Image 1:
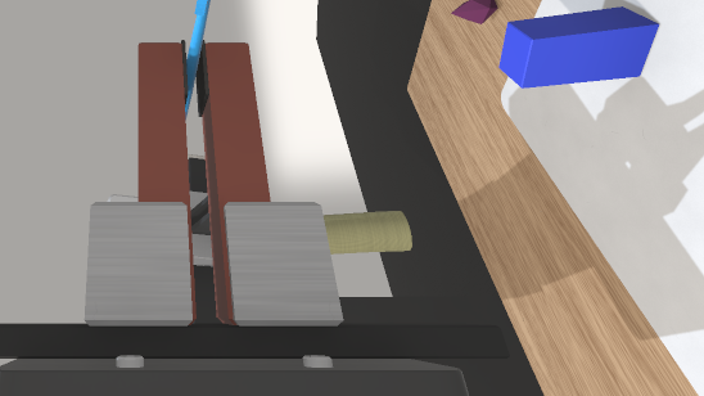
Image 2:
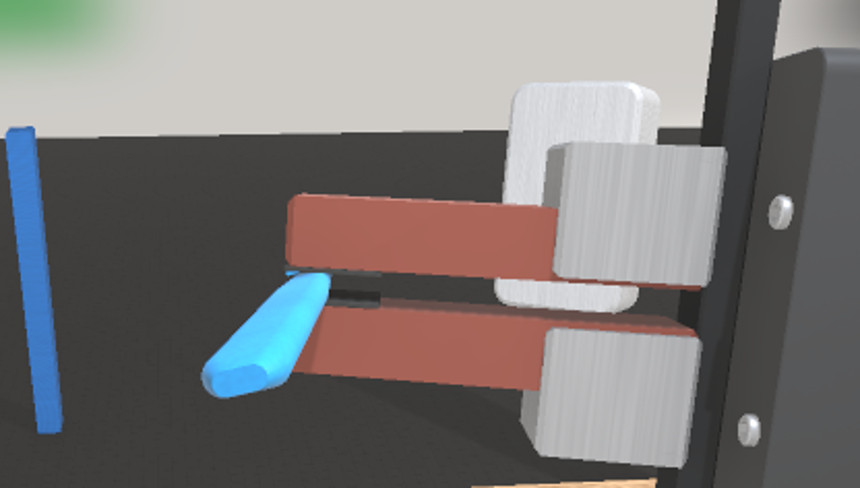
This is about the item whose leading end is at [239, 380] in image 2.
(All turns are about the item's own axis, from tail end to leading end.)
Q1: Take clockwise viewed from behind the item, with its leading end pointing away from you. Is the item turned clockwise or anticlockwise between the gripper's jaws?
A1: Clockwise
